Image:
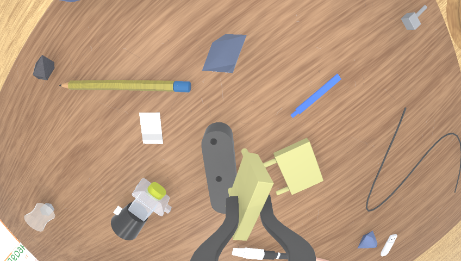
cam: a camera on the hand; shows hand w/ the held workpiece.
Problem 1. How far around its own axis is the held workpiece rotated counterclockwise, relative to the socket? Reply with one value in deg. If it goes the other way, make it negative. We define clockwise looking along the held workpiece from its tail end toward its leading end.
-22
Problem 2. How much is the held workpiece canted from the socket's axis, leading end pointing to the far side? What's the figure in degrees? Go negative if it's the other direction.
-3
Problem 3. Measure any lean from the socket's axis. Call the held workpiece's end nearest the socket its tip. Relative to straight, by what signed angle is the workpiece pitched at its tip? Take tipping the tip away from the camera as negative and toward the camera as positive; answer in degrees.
+3°
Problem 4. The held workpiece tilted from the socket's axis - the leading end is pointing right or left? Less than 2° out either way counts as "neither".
left
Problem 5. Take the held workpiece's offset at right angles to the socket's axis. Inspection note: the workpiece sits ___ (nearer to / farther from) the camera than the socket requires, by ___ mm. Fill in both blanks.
Nearer to, 3 mm
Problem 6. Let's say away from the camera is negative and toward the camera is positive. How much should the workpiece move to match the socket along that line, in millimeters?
-3 mm
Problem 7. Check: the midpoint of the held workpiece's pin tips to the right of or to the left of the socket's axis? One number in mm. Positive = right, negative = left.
17
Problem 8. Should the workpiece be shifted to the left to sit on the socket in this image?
Yes
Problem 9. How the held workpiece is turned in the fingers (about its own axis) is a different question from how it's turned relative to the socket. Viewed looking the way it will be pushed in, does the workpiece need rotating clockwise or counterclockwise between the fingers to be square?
counterclockwise
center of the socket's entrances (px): (216, 161)
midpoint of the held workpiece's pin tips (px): (237, 171)
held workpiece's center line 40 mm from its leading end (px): (248, 205)
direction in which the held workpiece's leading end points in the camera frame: [-0.16, -0.36, 0.92]
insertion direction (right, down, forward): [0.02, -0.31, 0.95]
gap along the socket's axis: 20 mm
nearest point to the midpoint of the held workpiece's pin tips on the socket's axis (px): (214, 173)
